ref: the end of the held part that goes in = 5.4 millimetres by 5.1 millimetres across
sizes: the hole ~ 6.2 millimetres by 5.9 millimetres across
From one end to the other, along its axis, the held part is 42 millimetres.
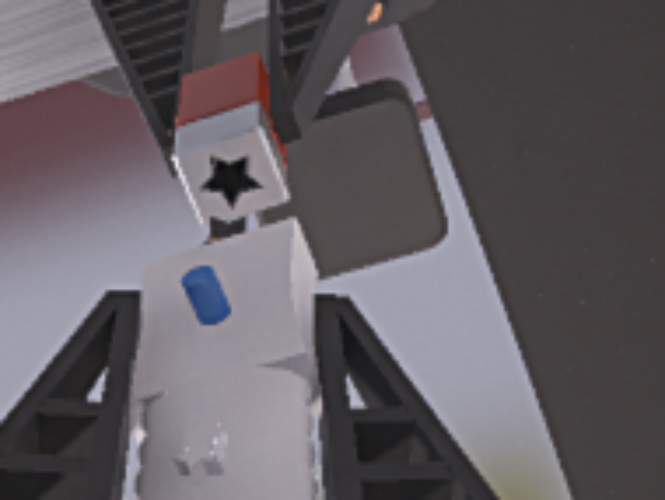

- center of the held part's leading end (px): x=229, y=236
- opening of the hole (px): x=231, y=179
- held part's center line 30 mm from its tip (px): x=224, y=443
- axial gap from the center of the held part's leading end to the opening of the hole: 23.8 mm
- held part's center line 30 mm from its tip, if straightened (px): x=224, y=443
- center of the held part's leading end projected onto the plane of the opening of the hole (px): x=231, y=128

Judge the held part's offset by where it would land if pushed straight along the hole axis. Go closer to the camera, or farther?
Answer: Farther.

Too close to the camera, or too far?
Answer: Too close.
